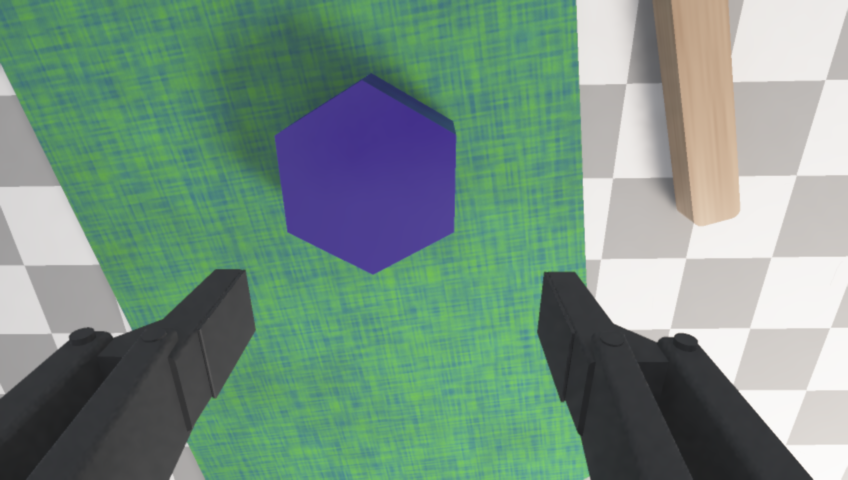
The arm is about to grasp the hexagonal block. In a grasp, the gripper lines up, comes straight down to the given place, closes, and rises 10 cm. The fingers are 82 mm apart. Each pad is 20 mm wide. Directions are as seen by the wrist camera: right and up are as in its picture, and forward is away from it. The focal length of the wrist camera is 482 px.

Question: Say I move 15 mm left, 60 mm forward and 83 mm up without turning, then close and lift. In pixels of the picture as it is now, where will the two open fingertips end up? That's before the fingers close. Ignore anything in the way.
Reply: (266, 78) and (467, 79)

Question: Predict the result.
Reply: It slips out as the fingers close.

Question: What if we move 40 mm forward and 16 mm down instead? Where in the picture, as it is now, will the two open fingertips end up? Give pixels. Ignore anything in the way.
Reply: (290, 330) and (513, 332)

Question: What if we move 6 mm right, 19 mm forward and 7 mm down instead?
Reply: (289, 314) and (543, 316)

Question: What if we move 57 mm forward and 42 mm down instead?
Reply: (302, 387) and (505, 389)

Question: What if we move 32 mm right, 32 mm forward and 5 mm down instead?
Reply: (373, 302) and (608, 304)
